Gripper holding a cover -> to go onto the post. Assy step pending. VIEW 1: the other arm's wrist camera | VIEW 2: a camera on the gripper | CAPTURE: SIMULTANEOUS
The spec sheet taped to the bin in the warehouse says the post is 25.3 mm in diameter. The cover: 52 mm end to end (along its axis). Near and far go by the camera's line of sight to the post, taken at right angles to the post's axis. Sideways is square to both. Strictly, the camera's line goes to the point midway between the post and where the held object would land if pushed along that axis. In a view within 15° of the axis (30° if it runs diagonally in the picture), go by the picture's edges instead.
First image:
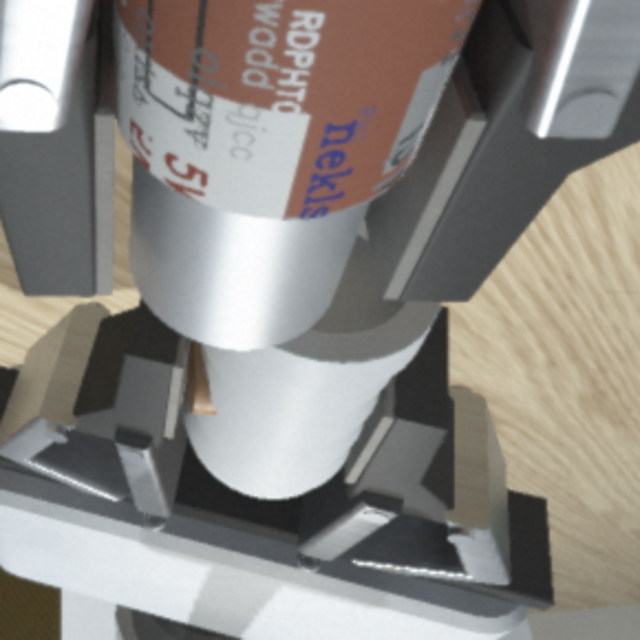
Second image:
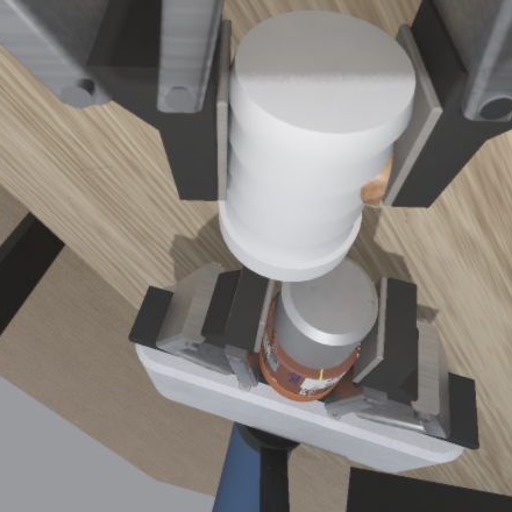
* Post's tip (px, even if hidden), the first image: (231, 266)
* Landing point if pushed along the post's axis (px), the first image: (341, 198)

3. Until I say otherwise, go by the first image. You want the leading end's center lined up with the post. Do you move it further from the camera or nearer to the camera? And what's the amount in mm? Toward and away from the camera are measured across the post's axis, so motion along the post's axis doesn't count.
15.6 mm nearer

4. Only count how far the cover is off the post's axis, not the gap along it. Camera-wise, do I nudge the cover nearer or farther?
nearer
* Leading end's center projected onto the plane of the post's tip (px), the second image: (280, 239)
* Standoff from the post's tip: 13.0 mm

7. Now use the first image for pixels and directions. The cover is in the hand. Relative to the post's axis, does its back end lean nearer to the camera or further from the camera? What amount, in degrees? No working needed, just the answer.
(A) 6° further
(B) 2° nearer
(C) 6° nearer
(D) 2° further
B

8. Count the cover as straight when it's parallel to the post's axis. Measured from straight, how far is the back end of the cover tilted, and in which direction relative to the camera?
2°, toward the camera
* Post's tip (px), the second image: (330, 292)
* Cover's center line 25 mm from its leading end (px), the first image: (289, 346)
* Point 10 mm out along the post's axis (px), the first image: (222, 309)
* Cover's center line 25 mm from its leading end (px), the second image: (299, 160)

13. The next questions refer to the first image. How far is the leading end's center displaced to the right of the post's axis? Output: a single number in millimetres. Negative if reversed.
11.0

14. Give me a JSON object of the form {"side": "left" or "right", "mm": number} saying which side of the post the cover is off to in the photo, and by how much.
{"side": "right", "mm": 11.0}
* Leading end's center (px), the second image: (285, 216)
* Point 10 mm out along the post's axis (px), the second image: (338, 276)
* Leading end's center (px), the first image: (321, 255)

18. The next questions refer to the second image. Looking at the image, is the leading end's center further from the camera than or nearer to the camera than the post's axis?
Further

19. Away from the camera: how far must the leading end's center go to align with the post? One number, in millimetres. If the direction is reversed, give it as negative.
-9.0
